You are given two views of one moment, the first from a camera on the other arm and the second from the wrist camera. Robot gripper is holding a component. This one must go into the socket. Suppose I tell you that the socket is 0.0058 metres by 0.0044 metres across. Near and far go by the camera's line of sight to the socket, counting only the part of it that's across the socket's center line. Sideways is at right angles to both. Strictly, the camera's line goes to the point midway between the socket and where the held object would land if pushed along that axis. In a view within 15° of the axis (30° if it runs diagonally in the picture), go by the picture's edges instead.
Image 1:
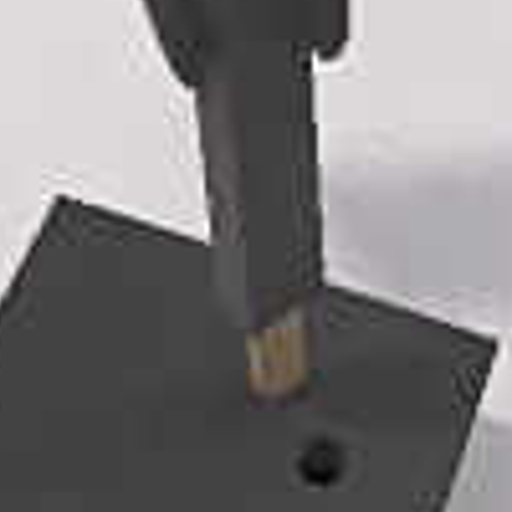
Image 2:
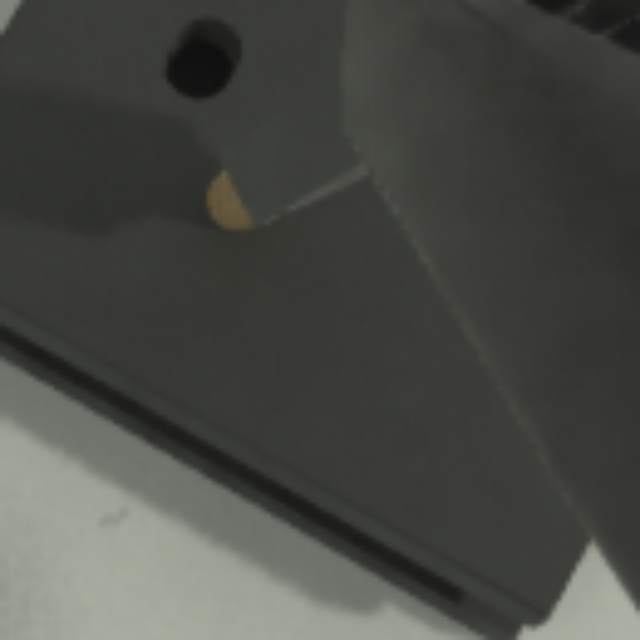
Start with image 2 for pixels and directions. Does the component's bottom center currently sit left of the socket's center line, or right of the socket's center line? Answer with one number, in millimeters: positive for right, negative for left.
5
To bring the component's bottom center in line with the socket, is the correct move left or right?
left
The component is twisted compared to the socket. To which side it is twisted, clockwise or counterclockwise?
Clockwise
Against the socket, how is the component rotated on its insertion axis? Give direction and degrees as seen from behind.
Clockwise 33.2°
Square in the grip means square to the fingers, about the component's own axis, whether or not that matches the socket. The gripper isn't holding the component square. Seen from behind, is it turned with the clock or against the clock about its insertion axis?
It's turned against the clock.
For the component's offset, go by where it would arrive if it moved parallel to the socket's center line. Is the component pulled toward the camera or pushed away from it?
pulled
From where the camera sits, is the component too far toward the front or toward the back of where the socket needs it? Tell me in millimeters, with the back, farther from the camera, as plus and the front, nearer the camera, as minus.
-8 mm
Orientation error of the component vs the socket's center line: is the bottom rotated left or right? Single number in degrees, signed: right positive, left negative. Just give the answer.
-10.3
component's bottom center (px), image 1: (278, 378)
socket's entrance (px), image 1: (323, 460)
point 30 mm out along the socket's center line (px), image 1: (376, 254)
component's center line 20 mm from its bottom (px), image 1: (267, 238)
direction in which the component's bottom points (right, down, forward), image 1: [0.09, 0.58, 0.81]
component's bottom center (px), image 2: (245, 196)
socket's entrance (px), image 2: (203, 58)
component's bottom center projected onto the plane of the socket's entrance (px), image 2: (244, 198)
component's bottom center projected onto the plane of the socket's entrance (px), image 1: (278, 381)
